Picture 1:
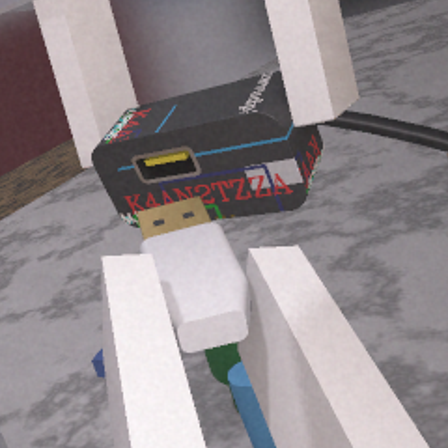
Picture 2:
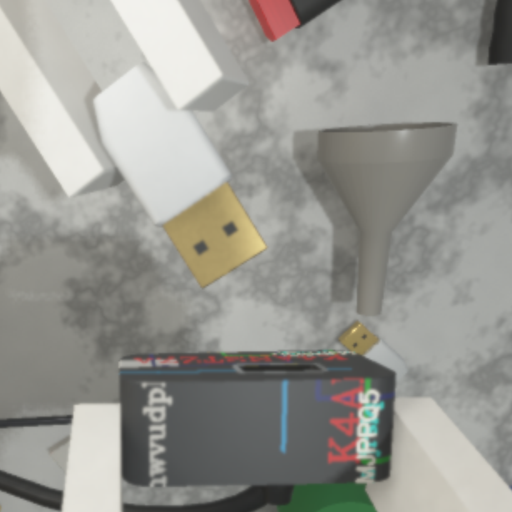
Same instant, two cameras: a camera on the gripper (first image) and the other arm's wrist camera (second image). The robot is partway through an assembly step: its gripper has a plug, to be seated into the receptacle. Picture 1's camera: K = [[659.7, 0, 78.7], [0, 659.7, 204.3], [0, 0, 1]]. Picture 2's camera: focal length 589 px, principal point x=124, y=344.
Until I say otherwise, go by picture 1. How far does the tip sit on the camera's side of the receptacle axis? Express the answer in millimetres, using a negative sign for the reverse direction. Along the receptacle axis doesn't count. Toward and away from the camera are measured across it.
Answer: 5

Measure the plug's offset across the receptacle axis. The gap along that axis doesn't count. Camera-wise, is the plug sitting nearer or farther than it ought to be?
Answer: nearer

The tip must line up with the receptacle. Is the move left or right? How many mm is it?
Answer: left, 6 mm

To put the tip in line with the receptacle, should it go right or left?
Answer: left

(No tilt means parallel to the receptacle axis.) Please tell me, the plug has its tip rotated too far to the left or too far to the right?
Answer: Too far to the left.

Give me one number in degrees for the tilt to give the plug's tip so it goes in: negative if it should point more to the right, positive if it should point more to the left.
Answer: -23°

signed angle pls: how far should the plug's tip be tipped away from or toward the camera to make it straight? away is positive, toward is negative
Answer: -23°

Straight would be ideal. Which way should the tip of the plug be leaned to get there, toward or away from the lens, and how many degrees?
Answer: Toward the lens, 23°

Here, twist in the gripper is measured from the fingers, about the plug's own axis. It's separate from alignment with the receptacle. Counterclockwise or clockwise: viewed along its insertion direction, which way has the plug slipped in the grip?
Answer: It has slipped counterclockwise in the grip.

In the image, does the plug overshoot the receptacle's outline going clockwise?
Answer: Yes.

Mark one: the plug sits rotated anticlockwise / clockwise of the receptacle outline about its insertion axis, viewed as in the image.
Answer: clockwise
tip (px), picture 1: x=170, y=213
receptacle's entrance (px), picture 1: x=165, y=165
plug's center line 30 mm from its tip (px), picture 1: x=206, y=315
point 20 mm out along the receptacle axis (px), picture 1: x=126, y=223
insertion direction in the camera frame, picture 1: [0.45, -0.58, 0.68]
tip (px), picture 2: x=234, y=267
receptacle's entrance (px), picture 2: x=279, y=368
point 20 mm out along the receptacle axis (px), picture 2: x=282, y=243
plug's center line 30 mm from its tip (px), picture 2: x=133, y=104
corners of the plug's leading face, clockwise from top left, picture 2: x=203, y=286, x=267, y=246, x=268, y=248, x=202, y=289
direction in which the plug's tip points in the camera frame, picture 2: [0.54, 0.83, 0.09]
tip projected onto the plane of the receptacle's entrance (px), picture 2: x=233, y=367
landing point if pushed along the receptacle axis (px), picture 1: x=199, y=165
